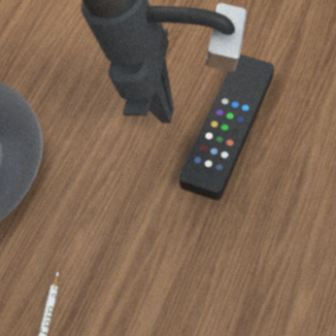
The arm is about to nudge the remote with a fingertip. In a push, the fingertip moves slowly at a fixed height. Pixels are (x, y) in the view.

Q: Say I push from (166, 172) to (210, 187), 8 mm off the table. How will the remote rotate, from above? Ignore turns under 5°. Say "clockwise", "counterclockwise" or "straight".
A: counterclockwise
